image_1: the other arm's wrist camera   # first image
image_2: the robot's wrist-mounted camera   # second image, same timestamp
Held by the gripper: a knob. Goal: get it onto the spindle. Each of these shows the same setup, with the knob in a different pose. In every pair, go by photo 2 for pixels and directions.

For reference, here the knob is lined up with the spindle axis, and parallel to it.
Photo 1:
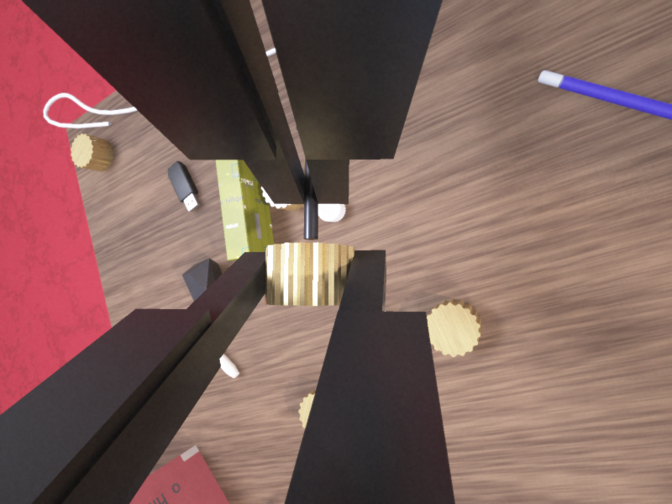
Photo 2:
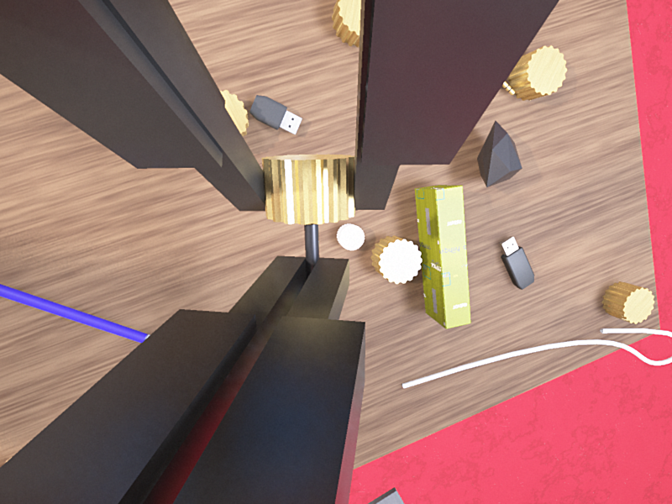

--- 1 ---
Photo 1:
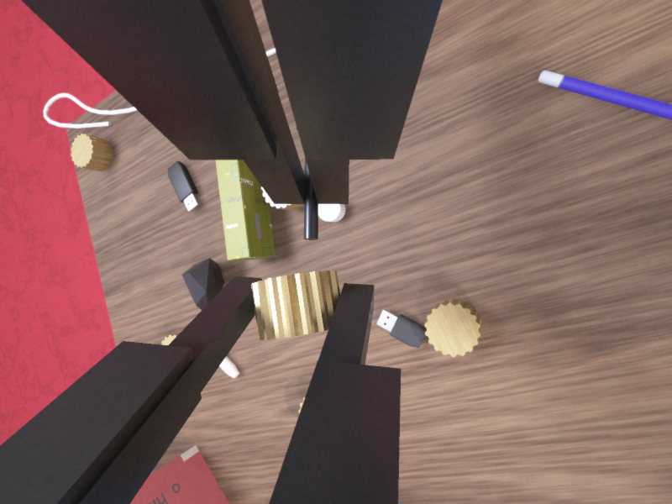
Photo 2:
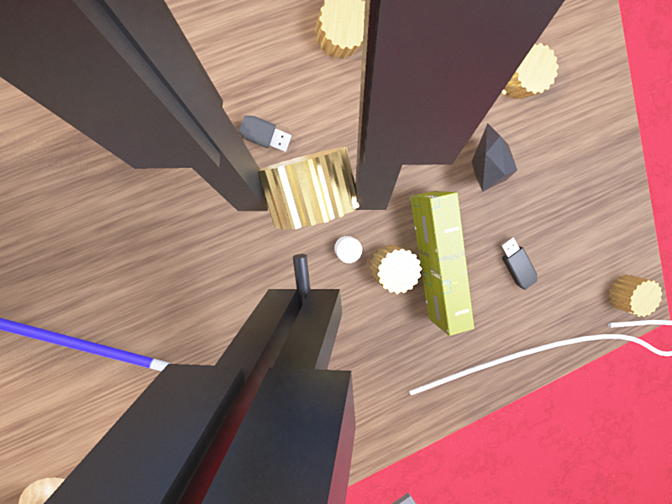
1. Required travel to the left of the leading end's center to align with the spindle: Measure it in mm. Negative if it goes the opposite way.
8.2
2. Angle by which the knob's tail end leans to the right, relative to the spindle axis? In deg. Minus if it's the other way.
-10
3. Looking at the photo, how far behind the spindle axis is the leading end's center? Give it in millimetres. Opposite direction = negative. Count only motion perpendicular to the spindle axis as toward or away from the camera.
3.7
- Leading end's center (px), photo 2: (316, 214)
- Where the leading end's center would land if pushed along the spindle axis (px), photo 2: (320, 251)
